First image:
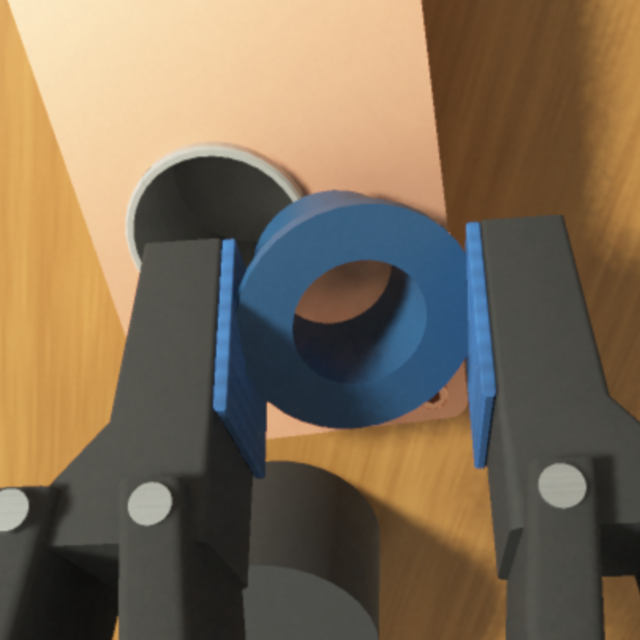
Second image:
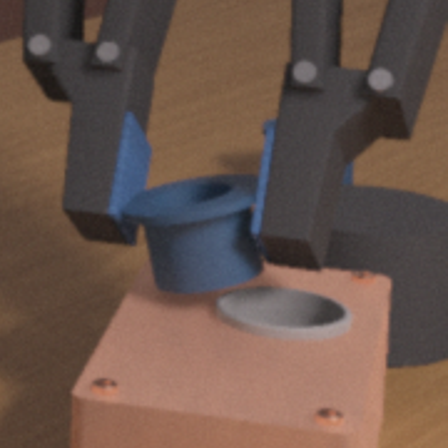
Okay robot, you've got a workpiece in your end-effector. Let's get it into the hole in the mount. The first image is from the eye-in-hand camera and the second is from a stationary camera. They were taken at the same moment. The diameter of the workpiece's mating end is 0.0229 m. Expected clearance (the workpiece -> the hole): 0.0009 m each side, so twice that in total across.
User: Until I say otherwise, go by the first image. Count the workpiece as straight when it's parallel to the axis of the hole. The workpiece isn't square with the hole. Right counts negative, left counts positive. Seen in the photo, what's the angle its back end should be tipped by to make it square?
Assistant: 12.9°
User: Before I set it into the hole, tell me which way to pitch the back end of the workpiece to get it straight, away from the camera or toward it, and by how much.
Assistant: Away from the camera by 6.0°
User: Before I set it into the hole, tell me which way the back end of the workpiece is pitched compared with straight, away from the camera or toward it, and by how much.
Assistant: Toward the camera by 6.0°
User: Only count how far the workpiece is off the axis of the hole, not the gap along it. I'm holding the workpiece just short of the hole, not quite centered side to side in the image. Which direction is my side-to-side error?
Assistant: Rightward.
